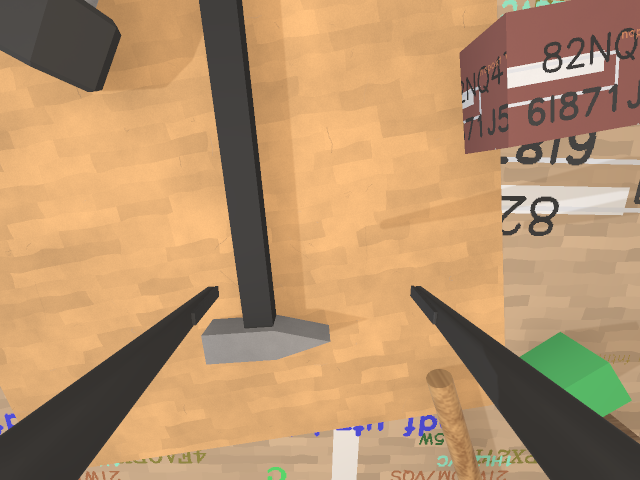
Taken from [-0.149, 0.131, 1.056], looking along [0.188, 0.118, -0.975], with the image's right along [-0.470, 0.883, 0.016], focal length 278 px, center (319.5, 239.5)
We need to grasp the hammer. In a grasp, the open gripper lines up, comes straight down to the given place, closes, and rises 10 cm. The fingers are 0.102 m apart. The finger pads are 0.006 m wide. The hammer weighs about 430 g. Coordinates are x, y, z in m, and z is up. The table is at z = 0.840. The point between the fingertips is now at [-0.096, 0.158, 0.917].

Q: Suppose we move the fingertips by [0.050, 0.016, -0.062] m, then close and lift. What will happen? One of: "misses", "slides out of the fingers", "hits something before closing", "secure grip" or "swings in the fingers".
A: secure grip

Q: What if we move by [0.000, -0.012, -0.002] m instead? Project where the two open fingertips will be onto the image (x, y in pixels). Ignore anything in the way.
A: [199, 280] and [390, 279]

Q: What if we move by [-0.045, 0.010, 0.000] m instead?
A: [273, 225] and [473, 225]

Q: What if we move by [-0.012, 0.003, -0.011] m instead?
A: [238, 268] and [419, 268]

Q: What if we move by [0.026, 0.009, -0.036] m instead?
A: [234, 307] and [383, 306]
